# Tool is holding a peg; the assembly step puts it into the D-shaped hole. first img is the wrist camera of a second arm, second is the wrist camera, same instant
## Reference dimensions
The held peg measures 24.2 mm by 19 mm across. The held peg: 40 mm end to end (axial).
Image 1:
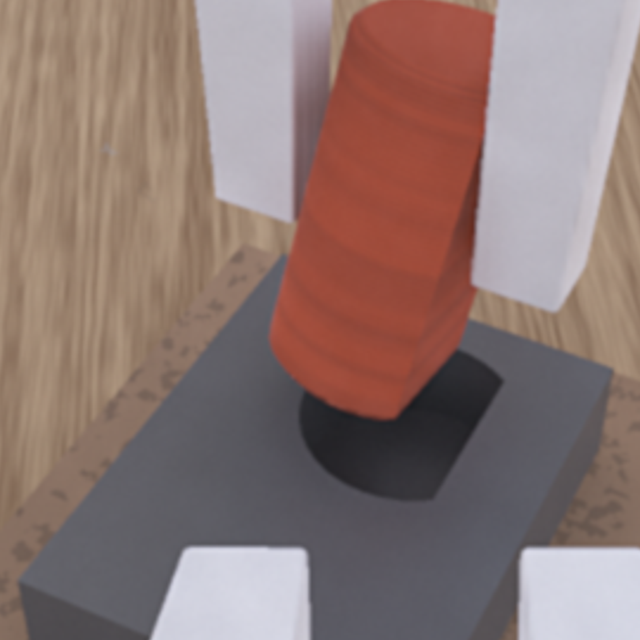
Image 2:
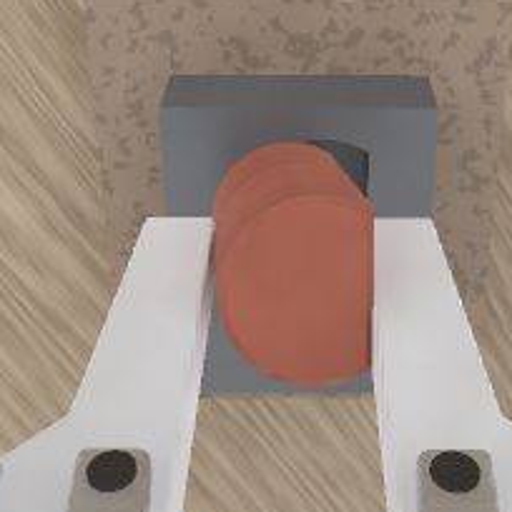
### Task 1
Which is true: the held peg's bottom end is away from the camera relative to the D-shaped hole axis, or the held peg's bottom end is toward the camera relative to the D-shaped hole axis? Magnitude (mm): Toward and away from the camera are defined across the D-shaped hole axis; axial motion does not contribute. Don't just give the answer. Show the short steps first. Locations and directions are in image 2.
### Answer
Image 2: leading end at [287, 214], D-shaped hole at [322, 207]
Image 1: leading end at [371, 363], D-shaped hole at [410, 416]
Let g be the gap along the axis, d the offset away from image 2's camera, and s the offset to the right in image 2
s ≈ -5.7 mm
In image 2 it looks 0.8 mm out along the axis: 0.5 g + 0.87 d + 0.03 s = 0.8
In image 1 it looks 5.7 mm out along the axis: 0.69 g - 0.68 d - 0.26 s = 5.7
Solving: g = 4.6 mm, d = -1.5 mm
Answer: toward, 1.5 mm

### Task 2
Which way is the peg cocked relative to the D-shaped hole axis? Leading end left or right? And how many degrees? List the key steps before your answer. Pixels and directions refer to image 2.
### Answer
Leading end at [287, 214]
30 mm back along its center line: [309, 270]
If it were straight, that would be at [284, 330]
The difference has a component of 25.6 px right
At about 7.69 px/mm, that's 25.6 / 7.69 = 3.3 mm
Its tail end leans asin(3.3 / 30) = 6° that way, so its leading end points left
Answer: left, 6 degrees

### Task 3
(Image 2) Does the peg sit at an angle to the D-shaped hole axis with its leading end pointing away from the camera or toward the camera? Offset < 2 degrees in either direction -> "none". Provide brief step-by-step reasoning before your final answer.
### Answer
Leading end at [287, 214]
30 mm back along its center line: [309, 270]
If it were straight, that would be at [284, 330]
The difference has a component of 53.4 px toward the camera
At about 6.35 px/mm, that's 53.4 / 6.35 = 8.4 mm
Its tail end leans asin(8.4 / 30) = 16° that way, so its leading end points away from the camera
Answer: away

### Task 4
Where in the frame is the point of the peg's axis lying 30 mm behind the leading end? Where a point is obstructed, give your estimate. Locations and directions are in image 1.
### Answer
[442, 127]

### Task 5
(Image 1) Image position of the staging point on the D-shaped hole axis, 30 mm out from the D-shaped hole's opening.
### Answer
[423, 212]

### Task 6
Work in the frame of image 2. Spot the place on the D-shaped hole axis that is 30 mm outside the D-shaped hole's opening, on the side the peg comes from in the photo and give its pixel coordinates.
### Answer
[327, 318]

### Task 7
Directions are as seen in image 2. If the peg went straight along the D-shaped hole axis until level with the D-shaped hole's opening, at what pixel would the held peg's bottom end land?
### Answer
[287, 200]

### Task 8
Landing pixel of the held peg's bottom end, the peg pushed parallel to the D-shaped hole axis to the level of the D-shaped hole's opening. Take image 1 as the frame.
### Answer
[370, 391]

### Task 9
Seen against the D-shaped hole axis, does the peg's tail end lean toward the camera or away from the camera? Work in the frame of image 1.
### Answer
away

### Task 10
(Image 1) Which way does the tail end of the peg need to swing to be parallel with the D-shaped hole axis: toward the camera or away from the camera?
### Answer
toward
